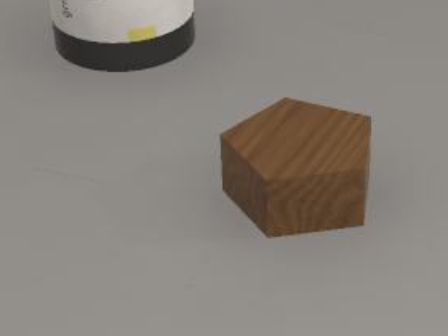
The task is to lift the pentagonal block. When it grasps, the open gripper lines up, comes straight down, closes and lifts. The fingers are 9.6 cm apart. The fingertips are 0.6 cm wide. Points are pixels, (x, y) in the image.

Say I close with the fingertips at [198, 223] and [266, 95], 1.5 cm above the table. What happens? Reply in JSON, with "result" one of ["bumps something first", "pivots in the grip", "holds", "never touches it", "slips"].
{"result": "slips"}
